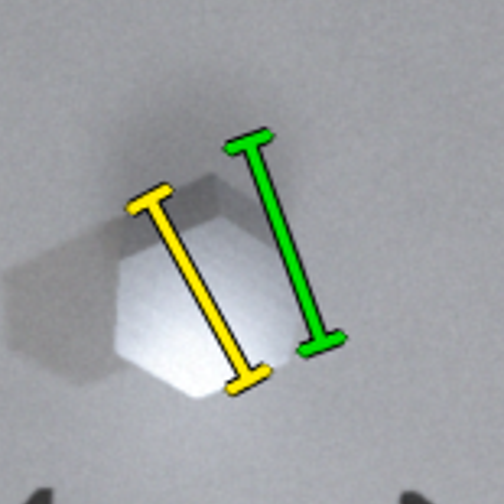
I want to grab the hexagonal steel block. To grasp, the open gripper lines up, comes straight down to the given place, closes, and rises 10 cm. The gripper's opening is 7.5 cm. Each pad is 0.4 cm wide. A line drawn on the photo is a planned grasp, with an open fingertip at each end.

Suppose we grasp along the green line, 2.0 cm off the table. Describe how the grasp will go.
It slips out as the fingers close.
